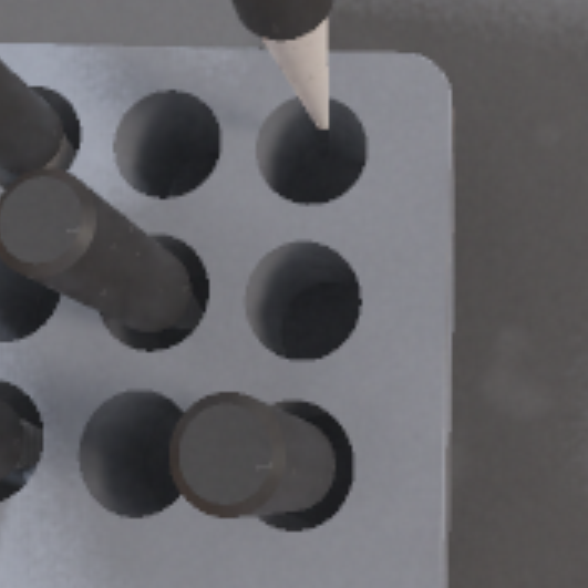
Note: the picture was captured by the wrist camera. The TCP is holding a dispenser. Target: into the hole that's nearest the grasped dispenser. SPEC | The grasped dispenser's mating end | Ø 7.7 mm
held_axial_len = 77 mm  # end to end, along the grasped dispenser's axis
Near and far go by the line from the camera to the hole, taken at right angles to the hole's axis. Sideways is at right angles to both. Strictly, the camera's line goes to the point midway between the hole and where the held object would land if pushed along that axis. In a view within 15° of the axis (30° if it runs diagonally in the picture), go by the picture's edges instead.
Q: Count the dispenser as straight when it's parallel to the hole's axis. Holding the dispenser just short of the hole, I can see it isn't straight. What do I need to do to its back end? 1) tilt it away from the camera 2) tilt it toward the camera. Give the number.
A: 2
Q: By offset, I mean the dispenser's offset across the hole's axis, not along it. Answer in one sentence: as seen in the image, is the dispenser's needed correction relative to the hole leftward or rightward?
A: Its needed correction is leftward.
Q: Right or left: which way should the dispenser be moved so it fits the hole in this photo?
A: left
